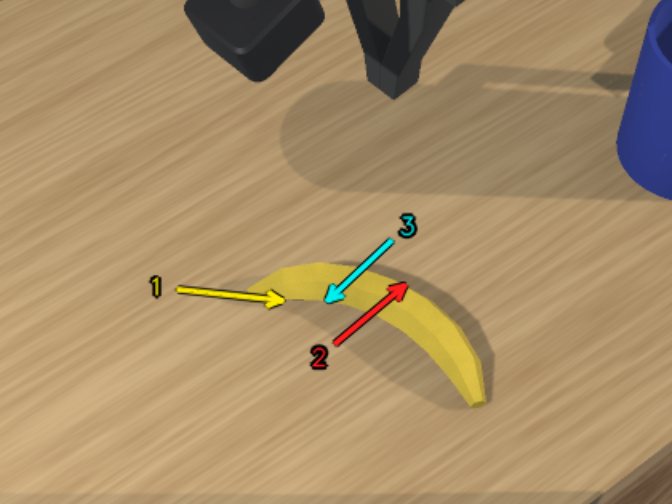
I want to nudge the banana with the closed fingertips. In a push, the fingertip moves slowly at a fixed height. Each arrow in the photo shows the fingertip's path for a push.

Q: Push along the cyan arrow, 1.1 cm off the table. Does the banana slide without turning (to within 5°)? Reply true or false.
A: false
